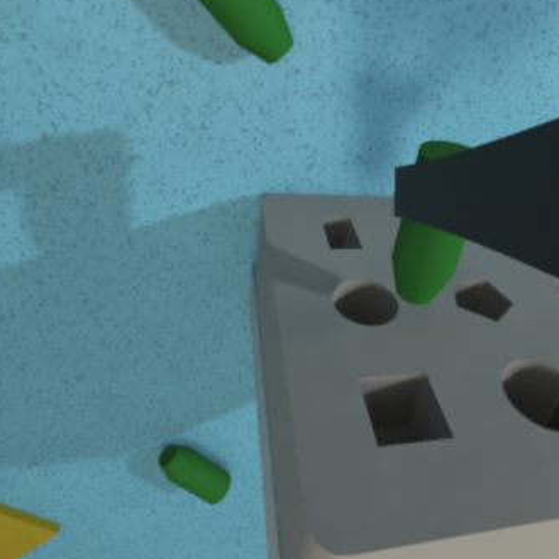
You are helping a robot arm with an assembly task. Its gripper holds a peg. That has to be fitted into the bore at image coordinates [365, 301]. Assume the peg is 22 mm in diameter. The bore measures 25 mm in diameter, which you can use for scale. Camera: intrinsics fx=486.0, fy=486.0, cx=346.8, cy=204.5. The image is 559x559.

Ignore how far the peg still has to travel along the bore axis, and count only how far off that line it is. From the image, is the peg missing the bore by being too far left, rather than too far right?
No

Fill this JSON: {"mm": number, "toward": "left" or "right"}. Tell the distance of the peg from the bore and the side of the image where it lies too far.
{"mm": 16.0, "toward": "right"}

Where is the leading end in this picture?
[414, 292]

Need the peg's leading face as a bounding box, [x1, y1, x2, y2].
[395, 279, 433, 305]

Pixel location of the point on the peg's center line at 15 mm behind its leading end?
[424, 258]

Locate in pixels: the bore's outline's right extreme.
[398, 310]

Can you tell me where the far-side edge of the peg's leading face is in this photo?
[416, 280]

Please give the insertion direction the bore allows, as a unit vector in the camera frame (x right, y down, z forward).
[-0.16, 0.85, 0.50]

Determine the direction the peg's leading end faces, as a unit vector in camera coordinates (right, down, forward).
[-0.16, 0.85, 0.50]

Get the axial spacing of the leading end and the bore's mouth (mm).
10.9

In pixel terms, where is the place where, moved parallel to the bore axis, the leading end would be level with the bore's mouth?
[407, 314]

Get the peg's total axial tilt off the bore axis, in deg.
0
